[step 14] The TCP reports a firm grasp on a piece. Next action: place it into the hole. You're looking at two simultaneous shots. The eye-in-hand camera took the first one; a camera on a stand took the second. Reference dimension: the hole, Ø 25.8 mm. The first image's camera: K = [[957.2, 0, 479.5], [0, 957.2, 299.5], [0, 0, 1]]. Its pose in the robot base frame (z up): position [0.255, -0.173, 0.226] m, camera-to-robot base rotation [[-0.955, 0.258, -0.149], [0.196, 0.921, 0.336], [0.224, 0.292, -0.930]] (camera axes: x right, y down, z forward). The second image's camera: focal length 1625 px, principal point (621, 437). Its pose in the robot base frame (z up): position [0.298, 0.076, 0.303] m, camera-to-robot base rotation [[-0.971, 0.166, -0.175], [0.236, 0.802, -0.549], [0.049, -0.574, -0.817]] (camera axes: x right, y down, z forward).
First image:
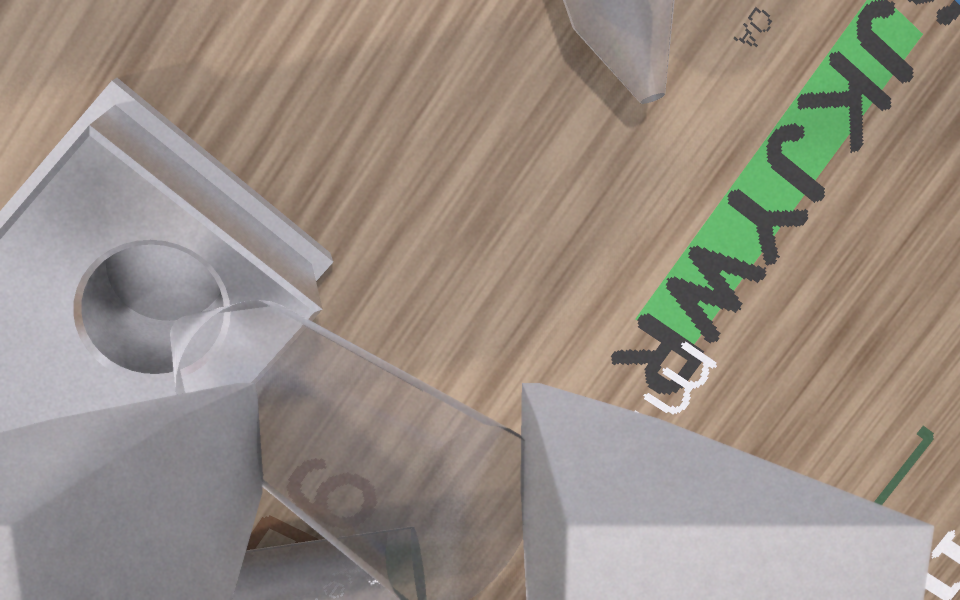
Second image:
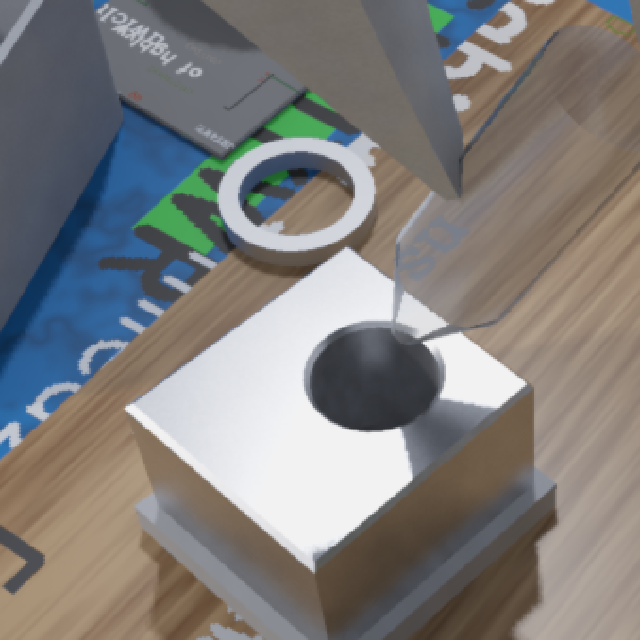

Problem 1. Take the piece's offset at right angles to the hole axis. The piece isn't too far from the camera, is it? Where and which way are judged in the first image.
No, it isn't.
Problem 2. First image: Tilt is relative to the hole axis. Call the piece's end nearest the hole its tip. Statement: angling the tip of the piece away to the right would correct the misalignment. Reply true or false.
true
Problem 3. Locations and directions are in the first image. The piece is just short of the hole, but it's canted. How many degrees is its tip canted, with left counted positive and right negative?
+28°
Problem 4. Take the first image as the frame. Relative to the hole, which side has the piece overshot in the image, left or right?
Right
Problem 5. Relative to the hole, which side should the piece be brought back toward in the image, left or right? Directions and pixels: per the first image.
Left
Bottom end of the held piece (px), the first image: (186, 331)
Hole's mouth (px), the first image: (153, 312)
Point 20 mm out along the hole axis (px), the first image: (142, 348)
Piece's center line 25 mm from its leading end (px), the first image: (256, 379)
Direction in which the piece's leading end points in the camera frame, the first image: [-0.66, -0.28, 0.70]
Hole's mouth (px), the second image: (374, 374)
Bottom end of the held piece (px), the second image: (405, 331)
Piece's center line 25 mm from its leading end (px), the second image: (464, 261)
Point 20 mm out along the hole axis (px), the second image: (366, 310)
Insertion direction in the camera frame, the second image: [-0.05, 0.57, 0.82]
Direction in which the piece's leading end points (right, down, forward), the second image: [-0.52, 0.46, 0.72]
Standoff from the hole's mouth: 13.5 mm
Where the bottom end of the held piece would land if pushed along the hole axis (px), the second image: (409, 374)
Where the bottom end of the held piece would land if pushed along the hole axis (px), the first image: (190, 309)
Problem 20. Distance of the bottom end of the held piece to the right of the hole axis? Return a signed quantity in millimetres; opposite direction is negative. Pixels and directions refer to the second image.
+6.8
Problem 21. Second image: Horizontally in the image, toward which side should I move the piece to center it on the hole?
The left.
